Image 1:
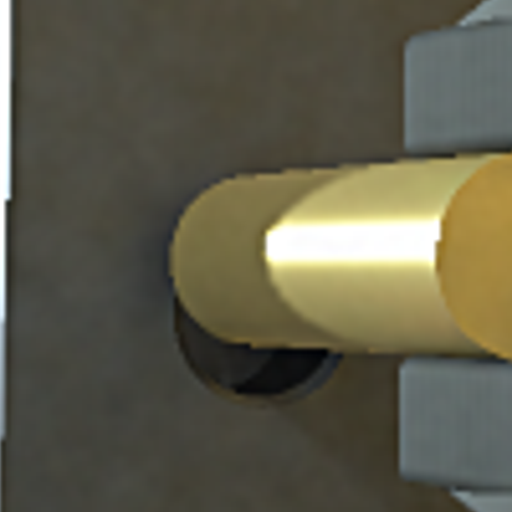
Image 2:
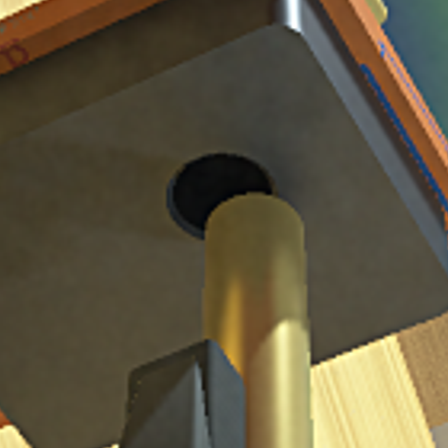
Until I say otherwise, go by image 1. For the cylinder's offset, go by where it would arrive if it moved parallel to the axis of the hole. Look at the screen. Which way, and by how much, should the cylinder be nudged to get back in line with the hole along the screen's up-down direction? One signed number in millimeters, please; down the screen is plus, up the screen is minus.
+3.0 mm

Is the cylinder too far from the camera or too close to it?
Too close to the camera, by 1.9 mm.

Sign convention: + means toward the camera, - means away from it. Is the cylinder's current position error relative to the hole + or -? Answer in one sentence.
The error is +.
